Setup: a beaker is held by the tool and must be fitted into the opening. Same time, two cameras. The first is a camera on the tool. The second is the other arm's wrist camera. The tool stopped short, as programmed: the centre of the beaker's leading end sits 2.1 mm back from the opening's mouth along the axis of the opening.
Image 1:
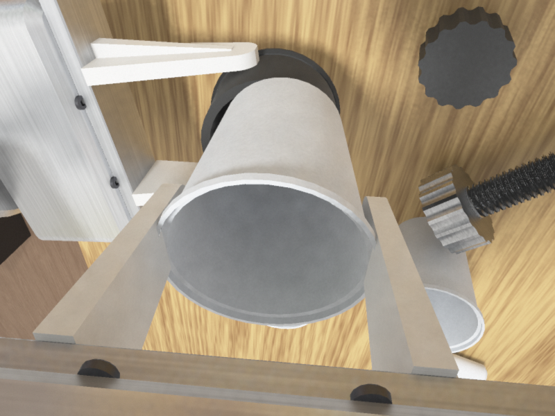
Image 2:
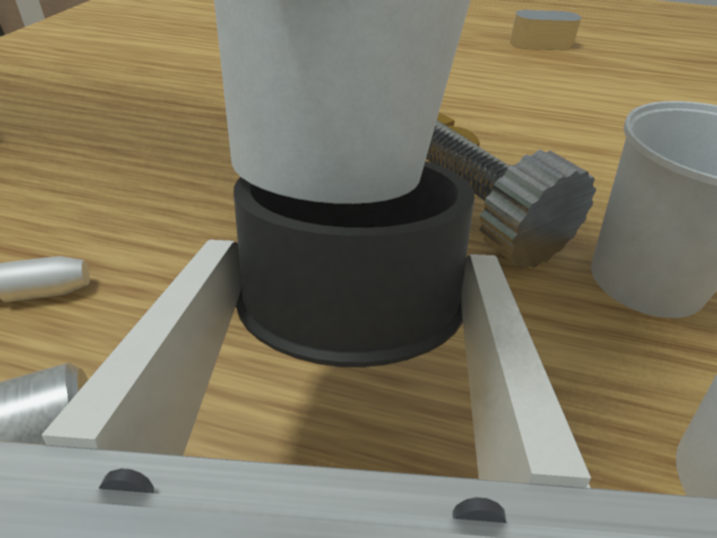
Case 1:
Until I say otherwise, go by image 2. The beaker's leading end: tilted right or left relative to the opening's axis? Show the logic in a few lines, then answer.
Leading end at (327, 165)
20 mm back along its center line: (336, 61)
If it were straight, that would be at (327, 60)
The difference has a component of 9.0 px right
At about 5.42 px/mm, that's 9.0 / 5.42 = 1.7 mm
Its tail end leans asin(1.7 / 20) = 5° that way, so its leading end points left
So: left

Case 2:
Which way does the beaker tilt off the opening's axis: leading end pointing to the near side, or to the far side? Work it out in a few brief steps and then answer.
If it were straight, the beaker would be seen about 72° from end-on
It's seen about 71° from end-on
Its tail end leans 72 - 71 = 1° to the near side, so its leading end points to the far side
So: far side

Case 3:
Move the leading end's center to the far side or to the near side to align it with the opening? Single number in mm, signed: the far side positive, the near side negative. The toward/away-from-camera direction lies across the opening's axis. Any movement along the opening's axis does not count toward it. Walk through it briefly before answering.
Image 2: leading end at (327, 165), opening at (354, 185)
Image 1: leading end at (282, 132), opening at (269, 146)
Let g be the gap along the axis, d the offset away from image 2's camera, and s the offset to the right in image 2
s ≈ -5.4 mm
In image 2 it looks 3.9 mm out along the axis: 0.94 g + 0.34 d + 0.01 s = 3.9
In image 1 it looks 3.5 mm across the axis (right is positive): 0.93 d + 0.36 s = 3.5
Solving: g = 2.1 mm, d = 5.9 mm
So: -5.9
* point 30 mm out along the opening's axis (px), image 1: (259, 201)
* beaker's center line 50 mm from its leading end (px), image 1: (266, 251)
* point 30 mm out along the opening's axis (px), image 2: (358, 16)
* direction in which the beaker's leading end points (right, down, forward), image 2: [-0.11, 0.86, 0.49]
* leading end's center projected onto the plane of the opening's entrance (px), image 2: (327, 174)
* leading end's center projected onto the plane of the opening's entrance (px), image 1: (283, 129)

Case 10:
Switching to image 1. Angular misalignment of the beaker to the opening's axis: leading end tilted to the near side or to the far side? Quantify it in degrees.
near side, 5°
